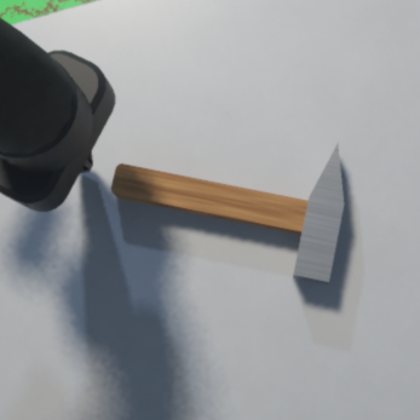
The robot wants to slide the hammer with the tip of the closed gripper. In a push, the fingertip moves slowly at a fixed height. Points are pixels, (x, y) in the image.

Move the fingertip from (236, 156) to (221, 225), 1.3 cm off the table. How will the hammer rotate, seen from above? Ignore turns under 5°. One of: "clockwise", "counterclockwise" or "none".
counterclockwise
